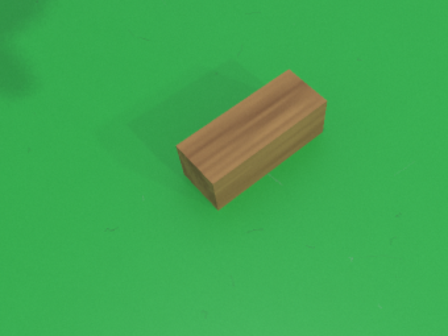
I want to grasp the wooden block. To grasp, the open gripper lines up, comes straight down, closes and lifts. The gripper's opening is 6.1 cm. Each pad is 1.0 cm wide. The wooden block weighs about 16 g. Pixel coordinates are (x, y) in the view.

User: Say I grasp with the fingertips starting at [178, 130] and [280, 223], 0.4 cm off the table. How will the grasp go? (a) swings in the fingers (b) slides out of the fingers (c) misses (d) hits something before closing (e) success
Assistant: e
